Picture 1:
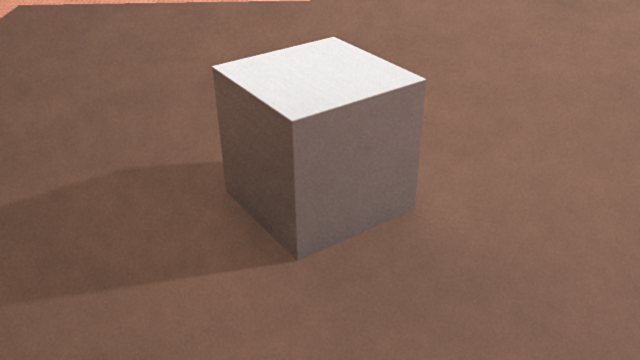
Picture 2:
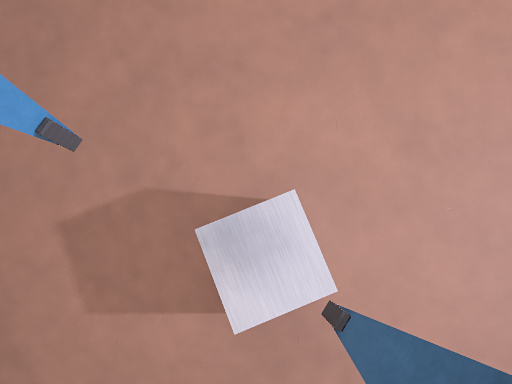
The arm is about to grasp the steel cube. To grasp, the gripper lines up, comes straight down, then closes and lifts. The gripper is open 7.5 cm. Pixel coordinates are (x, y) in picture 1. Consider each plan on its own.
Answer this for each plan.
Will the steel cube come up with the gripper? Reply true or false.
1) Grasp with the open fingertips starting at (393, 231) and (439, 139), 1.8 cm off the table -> false
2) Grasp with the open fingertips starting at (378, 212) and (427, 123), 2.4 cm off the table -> false
